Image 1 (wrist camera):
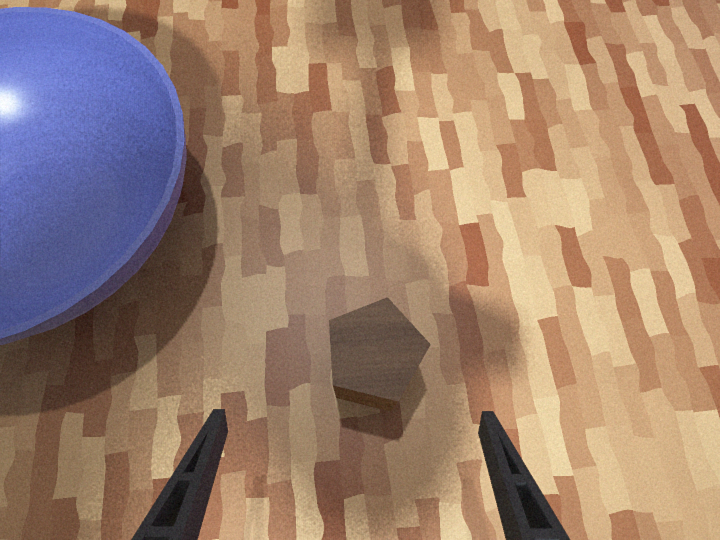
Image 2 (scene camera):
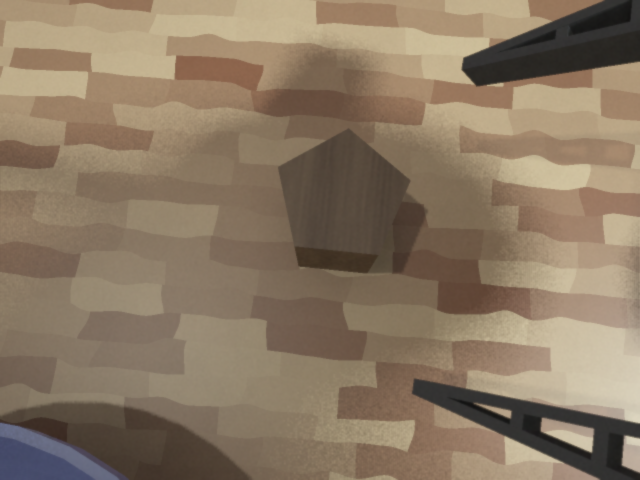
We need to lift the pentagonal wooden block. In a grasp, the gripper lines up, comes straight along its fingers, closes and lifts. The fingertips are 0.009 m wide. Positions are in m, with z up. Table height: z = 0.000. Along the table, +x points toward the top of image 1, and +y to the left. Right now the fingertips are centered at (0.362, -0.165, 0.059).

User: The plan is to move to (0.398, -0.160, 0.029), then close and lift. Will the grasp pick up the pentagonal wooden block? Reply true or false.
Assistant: true

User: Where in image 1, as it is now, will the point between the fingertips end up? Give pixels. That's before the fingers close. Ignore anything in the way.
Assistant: (340, 331)

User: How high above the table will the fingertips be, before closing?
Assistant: 0.029 m

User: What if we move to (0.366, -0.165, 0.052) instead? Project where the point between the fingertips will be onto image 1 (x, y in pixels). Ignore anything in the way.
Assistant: (353, 411)

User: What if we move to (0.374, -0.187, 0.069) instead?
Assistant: (427, 379)

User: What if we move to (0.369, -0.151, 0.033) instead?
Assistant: (314, 407)

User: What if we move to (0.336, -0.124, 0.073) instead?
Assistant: (197, 522)

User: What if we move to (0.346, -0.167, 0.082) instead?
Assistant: (361, 481)

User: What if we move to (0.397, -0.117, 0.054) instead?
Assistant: (213, 315)

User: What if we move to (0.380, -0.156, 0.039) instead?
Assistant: (329, 374)
